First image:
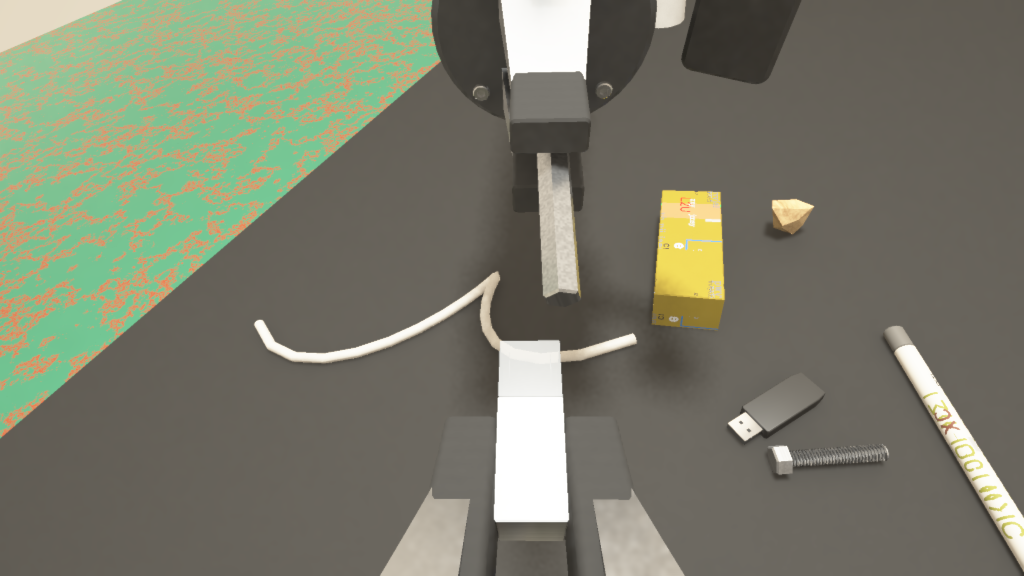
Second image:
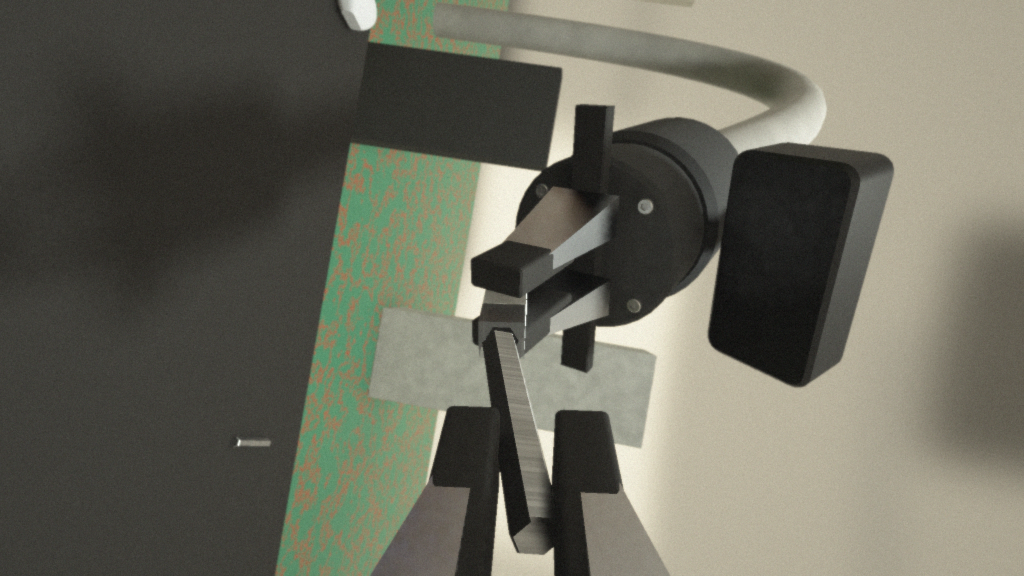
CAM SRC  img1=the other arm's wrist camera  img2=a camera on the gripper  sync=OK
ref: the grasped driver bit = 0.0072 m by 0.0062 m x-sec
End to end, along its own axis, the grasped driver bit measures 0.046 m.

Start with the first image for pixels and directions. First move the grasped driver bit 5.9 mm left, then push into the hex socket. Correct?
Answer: No. Tilt the grasped driver bit's tail end 10° away from the camera, pivoting on its leading end. Roll it 13° counterclockwise, as seen from its tail end. Then make that move, and slide it straight in.
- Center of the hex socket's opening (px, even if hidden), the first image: [529, 357]
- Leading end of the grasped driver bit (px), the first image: [562, 299]
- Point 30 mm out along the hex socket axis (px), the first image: [528, 228]
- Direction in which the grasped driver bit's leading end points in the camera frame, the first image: [0.01, 0.88, -0.48]
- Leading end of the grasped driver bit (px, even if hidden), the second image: [499, 343]
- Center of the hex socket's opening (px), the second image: [501, 340]
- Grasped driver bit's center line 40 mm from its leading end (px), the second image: [529, 498]
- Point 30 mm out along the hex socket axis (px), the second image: [490, 425]
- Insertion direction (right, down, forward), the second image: [0.04, -0.40, 0.91]
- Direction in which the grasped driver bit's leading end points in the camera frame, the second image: [-0.12, -0.42, 0.90]
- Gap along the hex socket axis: 11.8 mm
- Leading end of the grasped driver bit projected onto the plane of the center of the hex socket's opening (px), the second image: [502, 317]
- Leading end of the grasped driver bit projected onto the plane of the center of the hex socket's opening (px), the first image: [565, 356]
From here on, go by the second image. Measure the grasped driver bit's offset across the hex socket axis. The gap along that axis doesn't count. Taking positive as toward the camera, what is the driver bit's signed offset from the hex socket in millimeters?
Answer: +5.9 mm
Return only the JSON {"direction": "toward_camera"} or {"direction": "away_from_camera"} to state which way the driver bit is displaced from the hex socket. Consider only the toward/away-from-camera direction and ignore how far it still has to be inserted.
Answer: {"direction": "toward_camera"}
